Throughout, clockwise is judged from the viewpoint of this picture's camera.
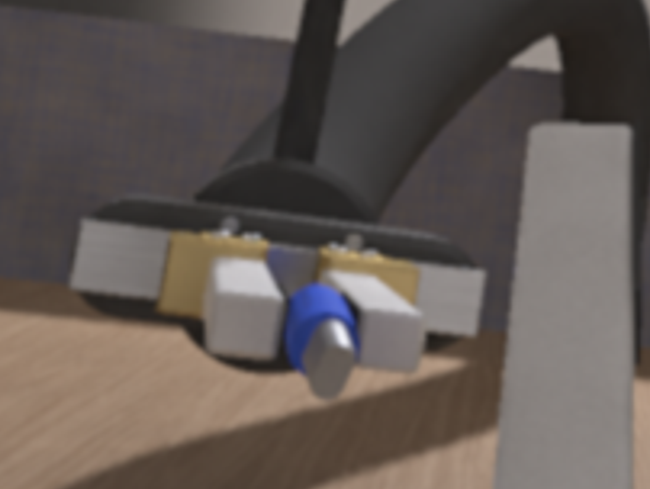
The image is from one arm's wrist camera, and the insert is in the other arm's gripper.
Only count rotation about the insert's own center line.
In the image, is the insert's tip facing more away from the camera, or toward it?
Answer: toward
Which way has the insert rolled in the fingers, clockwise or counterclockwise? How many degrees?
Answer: clockwise, 15°
